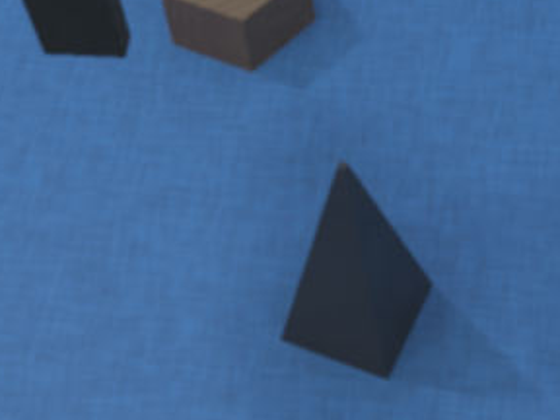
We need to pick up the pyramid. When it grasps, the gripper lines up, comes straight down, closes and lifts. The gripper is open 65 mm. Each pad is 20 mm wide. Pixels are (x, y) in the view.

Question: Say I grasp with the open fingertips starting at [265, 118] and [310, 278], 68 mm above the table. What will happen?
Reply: A finger catches its edge, and pushes it aside.
